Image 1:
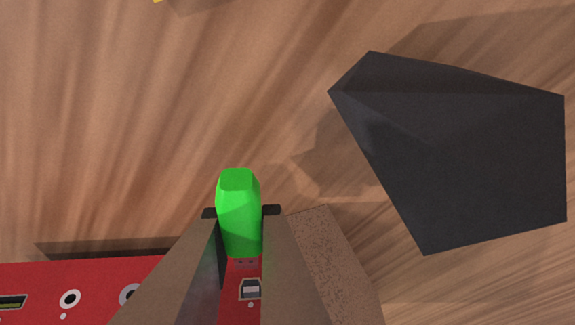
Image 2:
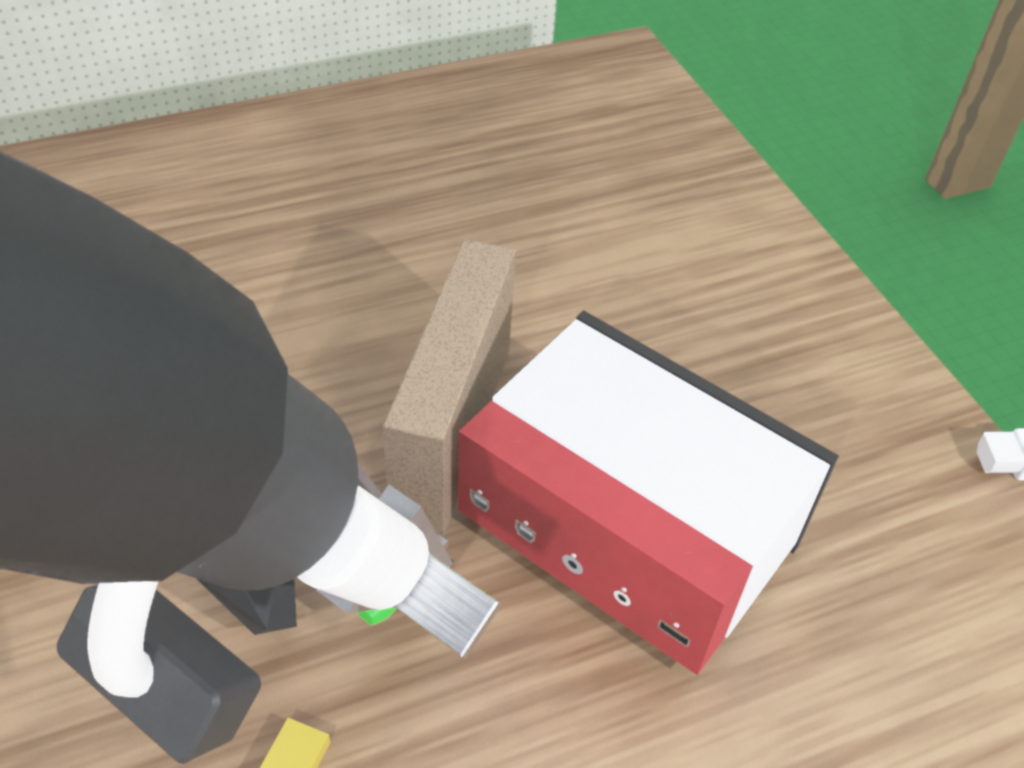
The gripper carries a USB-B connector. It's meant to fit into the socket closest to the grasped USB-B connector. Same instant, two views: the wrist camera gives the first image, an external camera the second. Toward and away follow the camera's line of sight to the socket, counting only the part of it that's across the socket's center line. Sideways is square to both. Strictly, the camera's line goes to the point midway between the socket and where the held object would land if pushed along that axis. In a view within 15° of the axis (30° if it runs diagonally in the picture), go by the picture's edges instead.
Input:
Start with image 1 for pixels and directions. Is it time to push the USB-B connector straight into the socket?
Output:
Yes. It's lined up and straight, so push it straight in.
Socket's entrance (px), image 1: [251, 288]
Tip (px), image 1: [247, 259]
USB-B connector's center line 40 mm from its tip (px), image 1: [237, 188]
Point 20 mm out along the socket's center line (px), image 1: [247, 265]
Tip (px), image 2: [440, 539]
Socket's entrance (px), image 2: [479, 501]
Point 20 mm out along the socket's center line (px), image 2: [447, 532]
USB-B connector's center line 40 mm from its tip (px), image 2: [371, 608]
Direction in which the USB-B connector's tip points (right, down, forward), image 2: [0.62, -0.57, 0.54]
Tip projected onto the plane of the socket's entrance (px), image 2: [479, 501]
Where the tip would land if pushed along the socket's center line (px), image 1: [251, 288]
